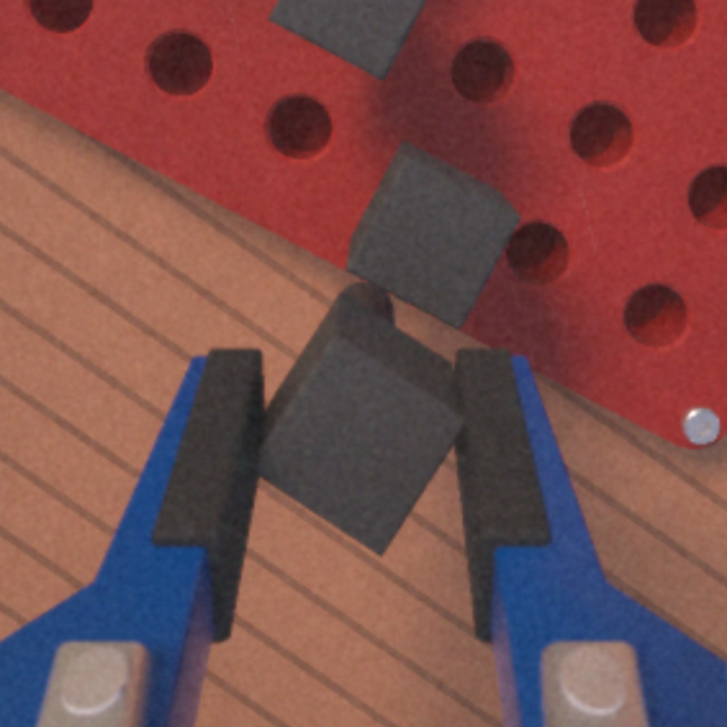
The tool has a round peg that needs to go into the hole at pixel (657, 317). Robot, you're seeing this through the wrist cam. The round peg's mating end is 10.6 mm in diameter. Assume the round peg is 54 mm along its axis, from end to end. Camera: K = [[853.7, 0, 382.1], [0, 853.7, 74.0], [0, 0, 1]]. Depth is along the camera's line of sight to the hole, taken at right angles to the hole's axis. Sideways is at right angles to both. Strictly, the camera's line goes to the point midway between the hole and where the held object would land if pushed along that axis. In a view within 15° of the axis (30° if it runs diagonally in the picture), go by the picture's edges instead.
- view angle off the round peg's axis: 14 degrees
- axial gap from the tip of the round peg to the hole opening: 8.3 mm
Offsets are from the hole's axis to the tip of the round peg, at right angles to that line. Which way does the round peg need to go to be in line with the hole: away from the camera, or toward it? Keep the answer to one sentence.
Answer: It needs to go away from the camera.
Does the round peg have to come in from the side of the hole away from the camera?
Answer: No
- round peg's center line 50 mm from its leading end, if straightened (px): [352, 452]
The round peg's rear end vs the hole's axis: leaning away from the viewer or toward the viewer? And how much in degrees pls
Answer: toward, 2 degrees
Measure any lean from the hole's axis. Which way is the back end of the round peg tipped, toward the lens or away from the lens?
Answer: Toward the lens
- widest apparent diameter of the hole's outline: 64 px
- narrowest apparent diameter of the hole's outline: 62 px
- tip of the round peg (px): [362, 313]
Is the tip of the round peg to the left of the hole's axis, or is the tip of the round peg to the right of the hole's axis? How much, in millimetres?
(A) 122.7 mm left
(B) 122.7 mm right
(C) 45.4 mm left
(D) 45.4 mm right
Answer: C
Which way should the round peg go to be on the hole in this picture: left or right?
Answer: right
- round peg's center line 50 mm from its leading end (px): [358, 430]
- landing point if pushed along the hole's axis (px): [364, 299]
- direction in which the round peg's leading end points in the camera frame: [-0.01, 0.02, 1.00]
